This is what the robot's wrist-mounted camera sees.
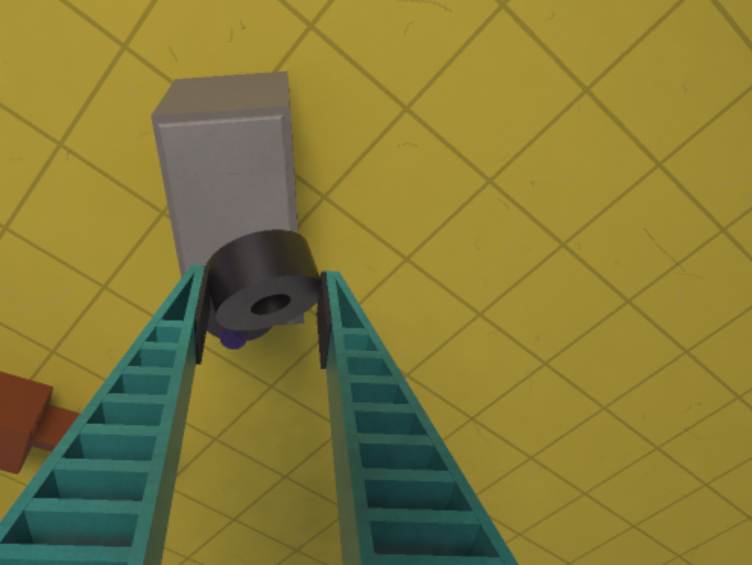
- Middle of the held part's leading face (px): [257, 260]
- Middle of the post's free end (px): [232, 342]
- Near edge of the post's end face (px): [233, 335]
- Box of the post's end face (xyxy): [224, 335, 241, 349]
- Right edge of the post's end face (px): [241, 343]
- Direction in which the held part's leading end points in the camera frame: [-0.28, -0.81, 0.51]
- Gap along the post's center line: 10.3 mm
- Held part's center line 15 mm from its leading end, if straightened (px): [255, 286]
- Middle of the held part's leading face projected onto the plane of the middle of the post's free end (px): [258, 244]
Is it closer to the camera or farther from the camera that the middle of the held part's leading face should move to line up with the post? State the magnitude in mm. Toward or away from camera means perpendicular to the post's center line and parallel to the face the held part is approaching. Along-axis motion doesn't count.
Farther, 43.1 mm
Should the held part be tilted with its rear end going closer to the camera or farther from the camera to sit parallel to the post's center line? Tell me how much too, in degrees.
Closer, 27.6 degrees
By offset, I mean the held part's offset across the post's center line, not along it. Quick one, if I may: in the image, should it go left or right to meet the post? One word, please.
left
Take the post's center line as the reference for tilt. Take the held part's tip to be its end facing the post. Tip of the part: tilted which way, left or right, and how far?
18.7° to the left
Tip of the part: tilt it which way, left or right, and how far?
18.7° to the right
